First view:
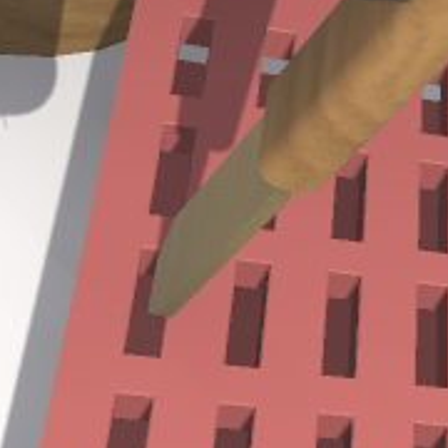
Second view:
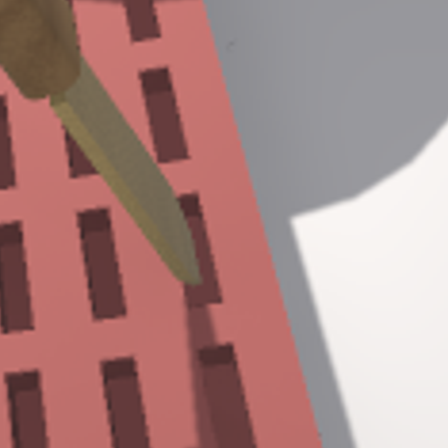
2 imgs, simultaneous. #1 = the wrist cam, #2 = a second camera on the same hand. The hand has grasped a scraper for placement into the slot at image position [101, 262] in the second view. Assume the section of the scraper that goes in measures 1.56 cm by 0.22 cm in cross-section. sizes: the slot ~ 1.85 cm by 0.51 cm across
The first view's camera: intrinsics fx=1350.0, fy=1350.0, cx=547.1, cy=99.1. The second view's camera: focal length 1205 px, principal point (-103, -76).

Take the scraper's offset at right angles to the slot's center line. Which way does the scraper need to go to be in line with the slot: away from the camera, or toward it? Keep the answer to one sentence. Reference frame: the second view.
It needs to go away from the camera.
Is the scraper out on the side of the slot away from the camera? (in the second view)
No
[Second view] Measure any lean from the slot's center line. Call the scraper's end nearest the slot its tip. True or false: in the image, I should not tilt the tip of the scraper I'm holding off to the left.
False
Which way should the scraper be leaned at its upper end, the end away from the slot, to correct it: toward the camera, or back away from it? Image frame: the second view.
Toward the camera
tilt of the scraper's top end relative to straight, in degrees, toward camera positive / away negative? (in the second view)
-9°
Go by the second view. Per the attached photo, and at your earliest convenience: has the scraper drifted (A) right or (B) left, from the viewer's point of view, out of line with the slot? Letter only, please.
A
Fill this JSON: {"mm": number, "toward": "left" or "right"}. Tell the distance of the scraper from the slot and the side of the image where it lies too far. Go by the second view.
{"mm": 14, "toward": "right"}
